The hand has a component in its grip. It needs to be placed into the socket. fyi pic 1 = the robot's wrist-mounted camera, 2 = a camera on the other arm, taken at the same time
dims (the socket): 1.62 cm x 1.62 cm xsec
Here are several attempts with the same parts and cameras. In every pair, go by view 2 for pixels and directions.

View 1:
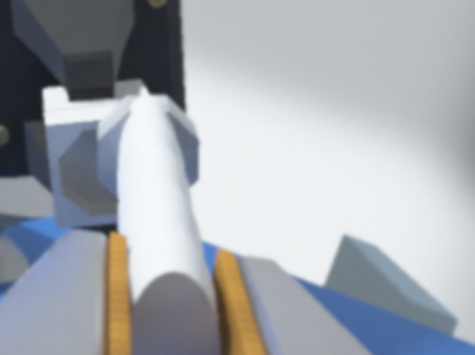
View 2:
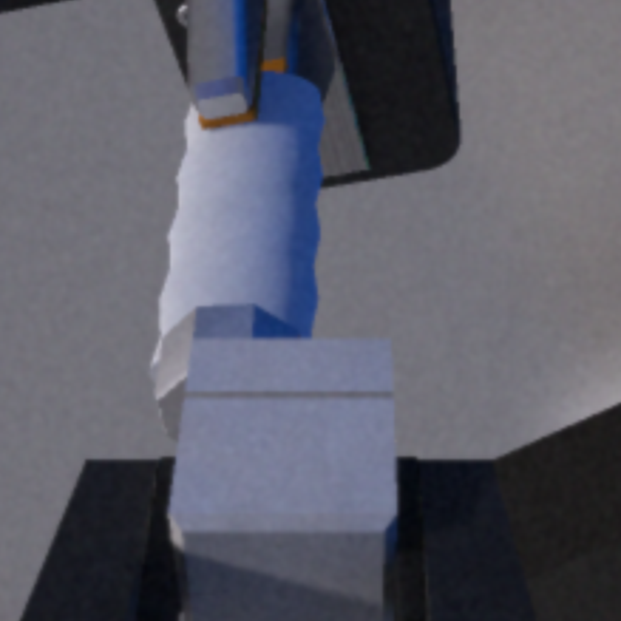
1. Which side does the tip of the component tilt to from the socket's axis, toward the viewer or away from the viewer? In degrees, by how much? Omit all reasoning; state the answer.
Away, 6°
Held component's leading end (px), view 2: (228, 416)
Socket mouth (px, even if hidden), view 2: (294, 411)

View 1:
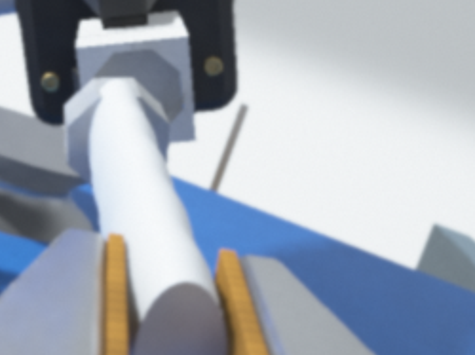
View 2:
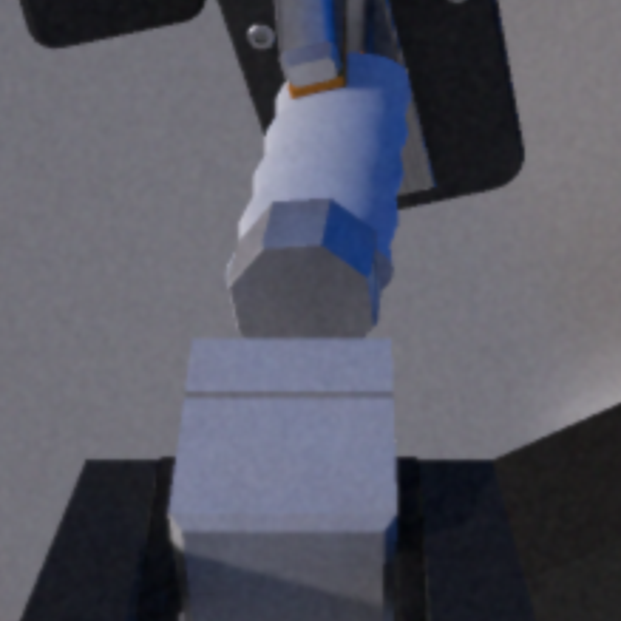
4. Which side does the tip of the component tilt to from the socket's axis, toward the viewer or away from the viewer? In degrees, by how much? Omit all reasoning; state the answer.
Toward, 6°
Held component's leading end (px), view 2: (302, 306)
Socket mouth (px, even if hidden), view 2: (294, 411)
